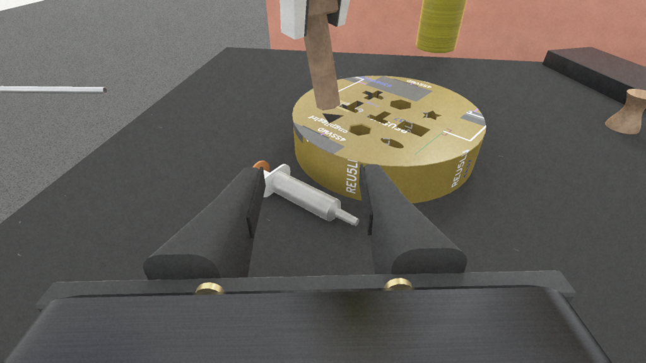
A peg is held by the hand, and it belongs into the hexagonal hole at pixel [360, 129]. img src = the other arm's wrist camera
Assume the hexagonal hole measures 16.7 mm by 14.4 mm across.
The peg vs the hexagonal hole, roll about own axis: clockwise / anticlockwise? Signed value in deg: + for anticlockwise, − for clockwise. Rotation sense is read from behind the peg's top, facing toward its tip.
-20
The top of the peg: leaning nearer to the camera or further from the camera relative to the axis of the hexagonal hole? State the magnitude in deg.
9 degrees further
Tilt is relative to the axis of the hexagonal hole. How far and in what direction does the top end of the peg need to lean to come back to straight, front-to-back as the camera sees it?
9° toward the camera
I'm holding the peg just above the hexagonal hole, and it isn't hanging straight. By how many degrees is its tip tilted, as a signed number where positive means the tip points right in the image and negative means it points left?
10°
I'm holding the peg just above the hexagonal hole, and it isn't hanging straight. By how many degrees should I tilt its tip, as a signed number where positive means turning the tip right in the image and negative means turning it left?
-10°
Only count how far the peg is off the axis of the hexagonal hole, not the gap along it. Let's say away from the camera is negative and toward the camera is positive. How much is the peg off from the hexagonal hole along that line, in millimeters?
+25.8 mm
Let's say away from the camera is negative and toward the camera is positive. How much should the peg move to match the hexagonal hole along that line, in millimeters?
-25.8 mm
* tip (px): (328, 106)
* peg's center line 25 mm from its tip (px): (321, 64)
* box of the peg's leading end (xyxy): [317, 102, 339, 110]
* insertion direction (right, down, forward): [0.01, 0.78, 0.63]
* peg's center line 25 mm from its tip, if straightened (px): (328, 65)
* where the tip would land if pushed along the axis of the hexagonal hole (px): (328, 147)
